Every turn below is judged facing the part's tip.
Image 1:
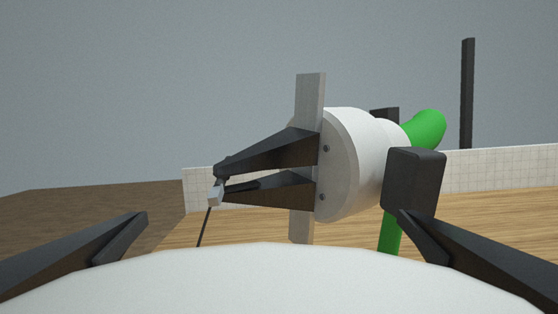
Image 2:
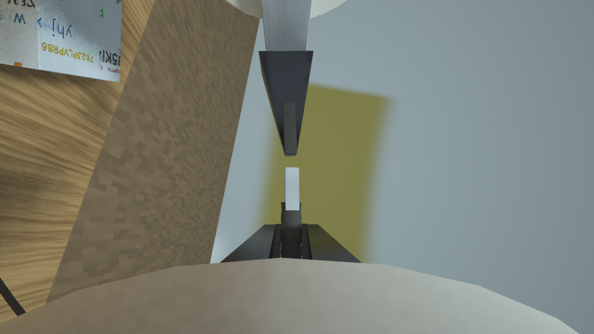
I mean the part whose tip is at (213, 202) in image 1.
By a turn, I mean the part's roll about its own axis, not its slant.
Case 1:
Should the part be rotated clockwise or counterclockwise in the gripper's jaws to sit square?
clockwise
